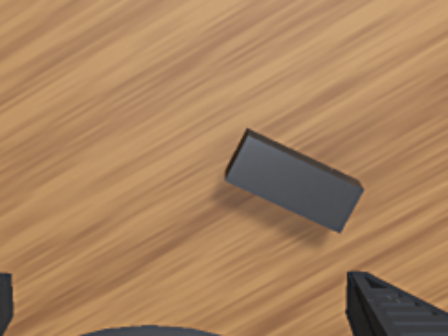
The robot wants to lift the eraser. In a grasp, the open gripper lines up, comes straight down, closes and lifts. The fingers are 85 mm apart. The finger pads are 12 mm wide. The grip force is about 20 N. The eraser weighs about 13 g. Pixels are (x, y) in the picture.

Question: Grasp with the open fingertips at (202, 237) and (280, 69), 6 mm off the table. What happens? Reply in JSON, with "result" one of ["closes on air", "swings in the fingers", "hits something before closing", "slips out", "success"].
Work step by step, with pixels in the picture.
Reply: Way in: clear.
The fingers overlap it by 6 mm from their tips.
Width at the pads: 22 mm
Once gripped, the pads press on it head-on.
Weight: about 13 g
Center of mass: (293, 180), 26 mm horizontally from the middle of where it's gripped
The pads can hold that.
Answer: {"result": "success"}
